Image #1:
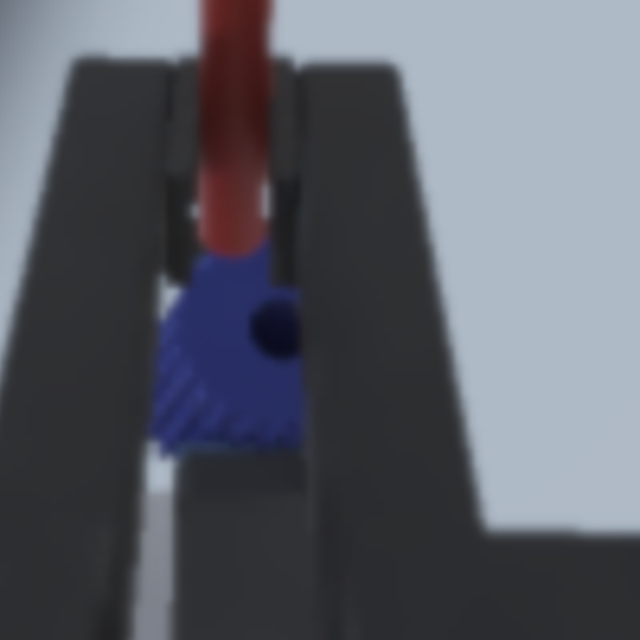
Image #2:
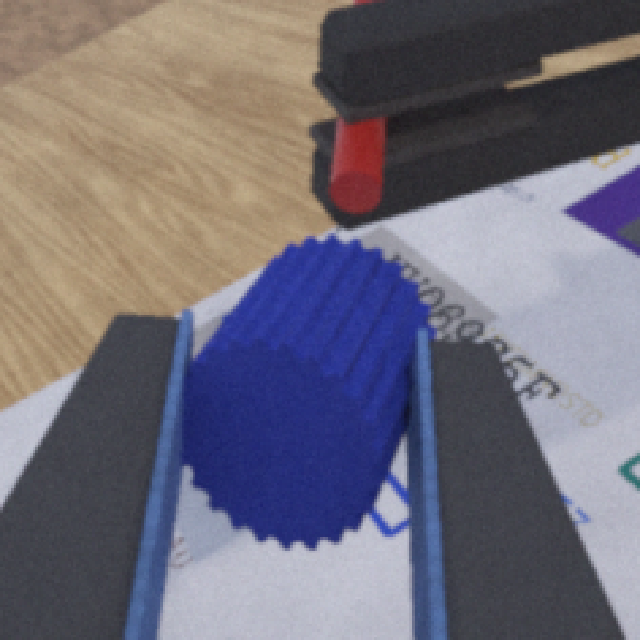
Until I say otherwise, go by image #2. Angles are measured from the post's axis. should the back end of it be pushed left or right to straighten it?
right

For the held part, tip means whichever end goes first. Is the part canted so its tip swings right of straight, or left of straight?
Right

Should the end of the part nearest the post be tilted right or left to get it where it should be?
left

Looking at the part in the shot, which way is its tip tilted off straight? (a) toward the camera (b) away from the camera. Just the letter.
b

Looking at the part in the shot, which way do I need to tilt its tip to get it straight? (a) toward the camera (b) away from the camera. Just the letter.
a

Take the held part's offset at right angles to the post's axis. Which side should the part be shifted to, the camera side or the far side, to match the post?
The camera side, 5 mm.
